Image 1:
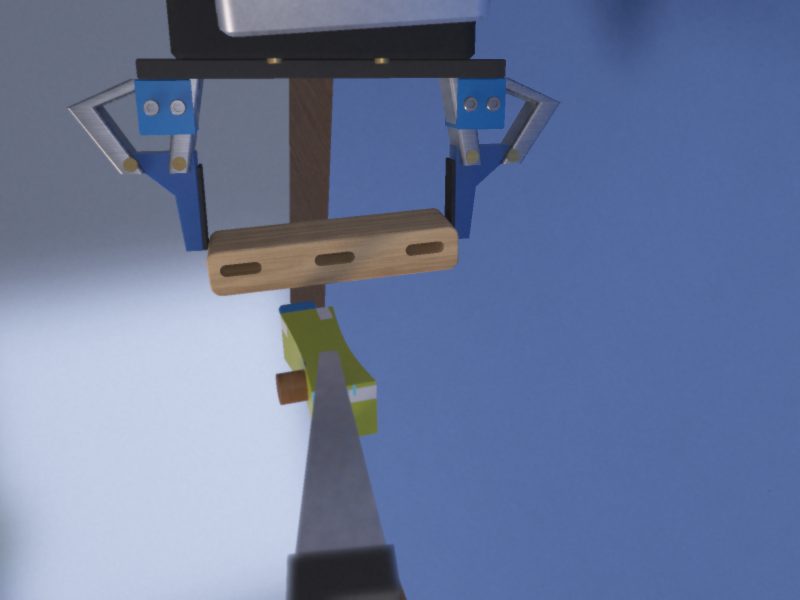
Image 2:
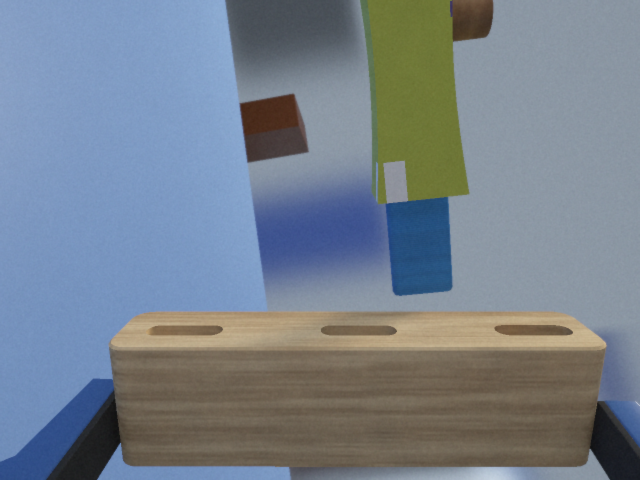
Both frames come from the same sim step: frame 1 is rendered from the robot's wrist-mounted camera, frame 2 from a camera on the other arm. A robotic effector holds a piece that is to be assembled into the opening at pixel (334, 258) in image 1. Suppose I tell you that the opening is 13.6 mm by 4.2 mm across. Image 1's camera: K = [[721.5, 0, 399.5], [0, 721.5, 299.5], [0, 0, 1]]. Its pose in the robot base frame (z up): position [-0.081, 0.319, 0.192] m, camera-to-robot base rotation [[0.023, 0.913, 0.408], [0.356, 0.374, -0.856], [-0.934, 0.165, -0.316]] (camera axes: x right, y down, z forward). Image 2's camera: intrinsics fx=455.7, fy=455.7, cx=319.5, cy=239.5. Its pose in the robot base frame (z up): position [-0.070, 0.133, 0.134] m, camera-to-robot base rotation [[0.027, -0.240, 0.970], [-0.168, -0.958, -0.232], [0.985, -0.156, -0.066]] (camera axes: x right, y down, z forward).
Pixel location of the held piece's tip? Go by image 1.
[296, 306]
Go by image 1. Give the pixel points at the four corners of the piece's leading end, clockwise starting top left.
[278, 305], [313, 300], [313, 308], [279, 313]
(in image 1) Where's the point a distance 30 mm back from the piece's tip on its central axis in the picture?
[314, 345]
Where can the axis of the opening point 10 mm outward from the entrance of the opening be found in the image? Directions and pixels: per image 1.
[338, 269]
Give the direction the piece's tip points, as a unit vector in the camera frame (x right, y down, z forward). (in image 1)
[-0.31, -0.38, 0.87]
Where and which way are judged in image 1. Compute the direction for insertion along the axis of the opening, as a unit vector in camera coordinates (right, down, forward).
[-0.20, -0.40, 0.90]
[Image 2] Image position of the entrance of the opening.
[358, 330]
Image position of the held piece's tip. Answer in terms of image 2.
[422, 291]
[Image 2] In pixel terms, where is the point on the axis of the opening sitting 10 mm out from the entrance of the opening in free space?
[359, 277]
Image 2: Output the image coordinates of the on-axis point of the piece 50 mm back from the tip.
[406, 37]
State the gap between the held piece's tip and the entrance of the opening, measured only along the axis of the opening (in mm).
1.8 mm
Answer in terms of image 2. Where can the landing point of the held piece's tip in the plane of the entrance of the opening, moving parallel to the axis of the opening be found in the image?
[422, 299]
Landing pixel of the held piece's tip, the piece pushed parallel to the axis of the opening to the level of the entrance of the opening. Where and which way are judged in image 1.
[296, 304]
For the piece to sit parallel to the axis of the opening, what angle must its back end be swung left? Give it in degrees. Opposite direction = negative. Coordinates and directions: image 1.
6
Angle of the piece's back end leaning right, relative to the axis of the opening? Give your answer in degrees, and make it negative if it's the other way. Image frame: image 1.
6
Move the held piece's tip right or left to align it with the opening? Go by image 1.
Right
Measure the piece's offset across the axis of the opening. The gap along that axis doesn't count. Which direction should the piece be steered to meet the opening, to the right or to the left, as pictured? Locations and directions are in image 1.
It should be steered to the right.
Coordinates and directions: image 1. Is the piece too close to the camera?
No.
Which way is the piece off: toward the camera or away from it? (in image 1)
Away from the camera, 13.2 mm.
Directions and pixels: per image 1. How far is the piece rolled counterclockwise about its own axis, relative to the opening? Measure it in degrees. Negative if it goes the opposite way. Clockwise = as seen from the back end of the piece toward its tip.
-2
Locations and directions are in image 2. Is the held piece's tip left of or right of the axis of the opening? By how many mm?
Right, 11.9 mm
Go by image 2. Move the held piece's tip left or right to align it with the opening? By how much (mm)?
Left, 11.9 mm
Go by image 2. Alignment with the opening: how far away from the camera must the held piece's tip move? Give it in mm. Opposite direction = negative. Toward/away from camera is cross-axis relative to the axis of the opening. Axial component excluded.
-17.3
